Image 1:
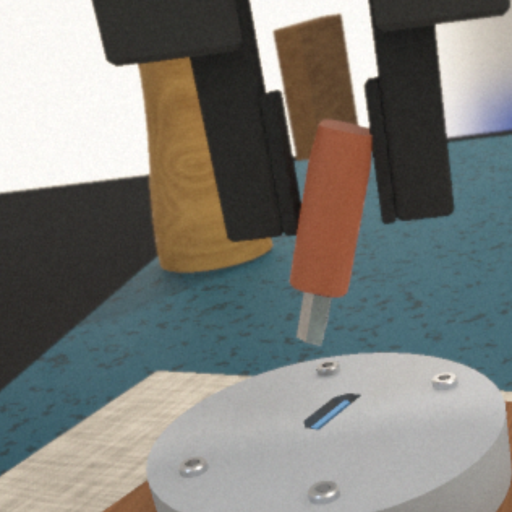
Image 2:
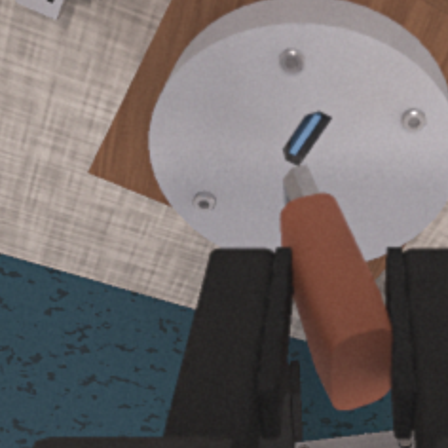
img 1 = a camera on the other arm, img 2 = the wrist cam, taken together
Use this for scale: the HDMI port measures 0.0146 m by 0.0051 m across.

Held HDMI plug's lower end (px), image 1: [312, 330]
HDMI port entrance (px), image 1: [330, 410]
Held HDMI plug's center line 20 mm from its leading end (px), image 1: [331, 220]
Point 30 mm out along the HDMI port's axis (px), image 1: [300, 254]
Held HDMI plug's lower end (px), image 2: [295, 197]
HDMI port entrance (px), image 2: [304, 137]
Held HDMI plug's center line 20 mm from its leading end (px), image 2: [328, 281]
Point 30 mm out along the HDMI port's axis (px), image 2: [290, 255]
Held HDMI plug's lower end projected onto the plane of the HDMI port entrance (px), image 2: [302, 140]
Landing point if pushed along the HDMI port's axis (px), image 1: [327, 412]

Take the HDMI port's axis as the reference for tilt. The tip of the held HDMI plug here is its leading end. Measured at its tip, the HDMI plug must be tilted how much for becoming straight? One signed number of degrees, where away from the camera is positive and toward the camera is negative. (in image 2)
-6°

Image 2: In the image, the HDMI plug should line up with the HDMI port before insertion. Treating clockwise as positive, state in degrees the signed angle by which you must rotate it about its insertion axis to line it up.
+30°

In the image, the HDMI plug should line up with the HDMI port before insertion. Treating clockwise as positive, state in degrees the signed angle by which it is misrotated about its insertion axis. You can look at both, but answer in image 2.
-30°

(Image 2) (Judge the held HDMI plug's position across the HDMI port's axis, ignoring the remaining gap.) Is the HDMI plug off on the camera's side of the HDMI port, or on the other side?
the other side

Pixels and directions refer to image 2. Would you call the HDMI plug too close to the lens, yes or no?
No

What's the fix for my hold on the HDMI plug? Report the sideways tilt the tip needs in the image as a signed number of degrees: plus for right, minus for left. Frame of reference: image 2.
19°

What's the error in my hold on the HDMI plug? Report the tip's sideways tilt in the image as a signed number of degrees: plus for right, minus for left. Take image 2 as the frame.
-19°

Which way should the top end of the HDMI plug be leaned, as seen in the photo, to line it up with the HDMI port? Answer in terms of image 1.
Left

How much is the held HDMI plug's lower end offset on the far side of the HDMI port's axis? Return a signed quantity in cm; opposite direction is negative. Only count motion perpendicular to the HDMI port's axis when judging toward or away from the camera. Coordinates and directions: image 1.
-0.07

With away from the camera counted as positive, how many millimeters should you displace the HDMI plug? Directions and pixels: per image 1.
0.7 mm
